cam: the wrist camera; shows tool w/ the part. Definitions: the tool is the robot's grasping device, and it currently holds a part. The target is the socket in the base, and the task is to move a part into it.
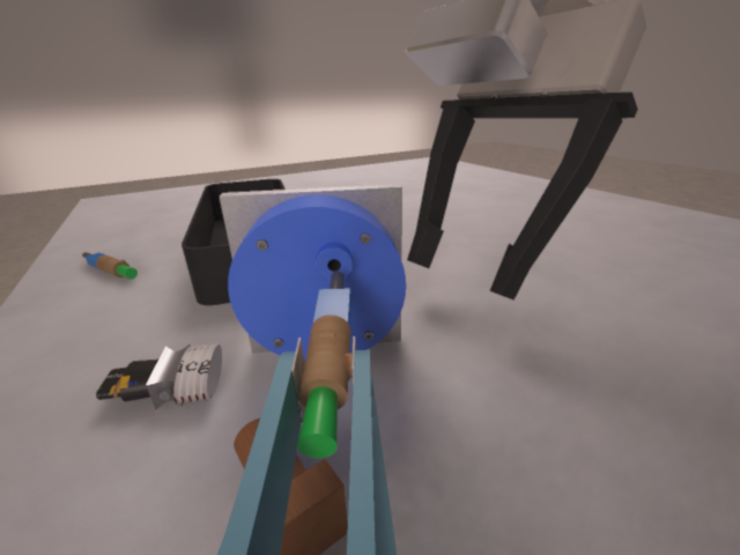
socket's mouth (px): (334, 265)
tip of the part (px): (337, 276)
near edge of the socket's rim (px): (333, 259)
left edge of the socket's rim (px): (327, 265)
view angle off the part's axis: 32°
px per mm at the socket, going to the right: 2.1
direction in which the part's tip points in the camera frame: [-0.01, -0.52, 0.85]
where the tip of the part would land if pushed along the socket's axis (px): (337, 268)
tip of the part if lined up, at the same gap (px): (334, 273)
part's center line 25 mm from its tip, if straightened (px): (338, 303)

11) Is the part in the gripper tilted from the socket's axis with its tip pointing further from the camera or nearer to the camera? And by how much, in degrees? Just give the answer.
nearer, 5°

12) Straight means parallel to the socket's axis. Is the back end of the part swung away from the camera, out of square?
Yes

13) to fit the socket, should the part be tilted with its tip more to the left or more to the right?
left

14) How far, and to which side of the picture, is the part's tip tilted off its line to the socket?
5° to the right
